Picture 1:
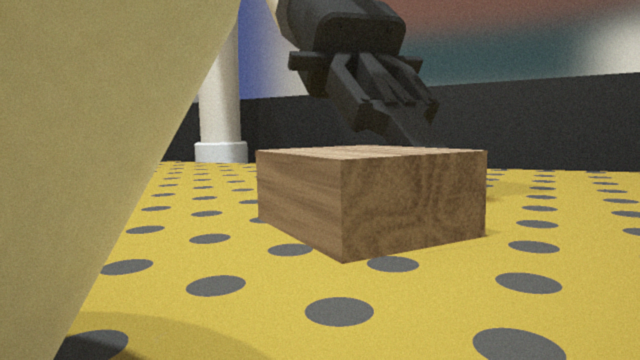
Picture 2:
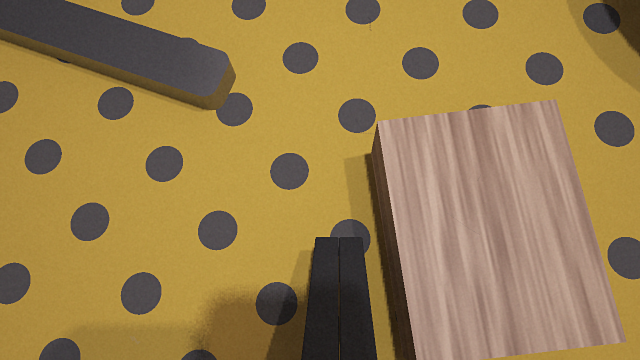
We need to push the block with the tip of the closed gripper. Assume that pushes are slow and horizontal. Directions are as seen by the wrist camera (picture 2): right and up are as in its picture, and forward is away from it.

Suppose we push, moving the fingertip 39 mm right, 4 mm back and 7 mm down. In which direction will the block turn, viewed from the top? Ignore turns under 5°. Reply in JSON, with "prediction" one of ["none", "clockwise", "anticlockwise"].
{"prediction": "anticlockwise"}

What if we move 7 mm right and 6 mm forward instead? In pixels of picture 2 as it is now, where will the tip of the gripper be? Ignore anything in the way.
[358, 249]

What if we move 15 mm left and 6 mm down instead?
[294, 270]

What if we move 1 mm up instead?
[338, 247]

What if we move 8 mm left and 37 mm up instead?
[314, 142]

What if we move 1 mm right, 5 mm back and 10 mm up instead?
[342, 222]
